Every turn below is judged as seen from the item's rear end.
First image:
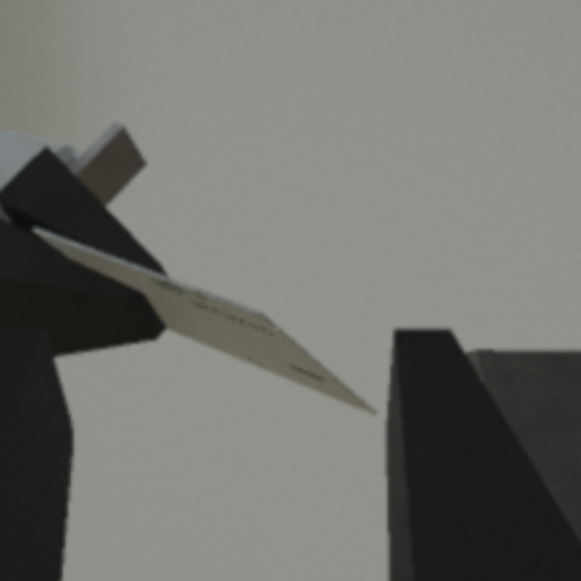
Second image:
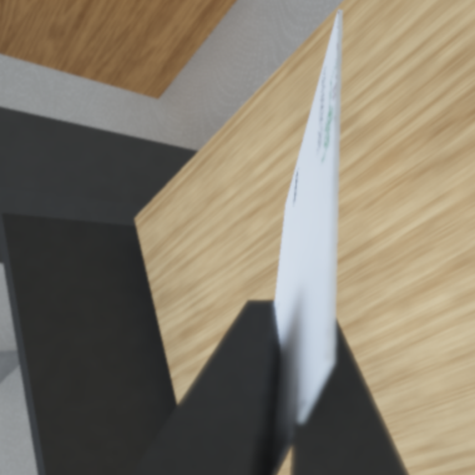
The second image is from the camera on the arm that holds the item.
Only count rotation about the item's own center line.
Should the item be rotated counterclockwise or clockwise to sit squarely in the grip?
counterclockwise

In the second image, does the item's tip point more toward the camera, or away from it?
away

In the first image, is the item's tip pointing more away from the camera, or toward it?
toward

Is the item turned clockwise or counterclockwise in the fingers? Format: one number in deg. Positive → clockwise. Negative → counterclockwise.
15
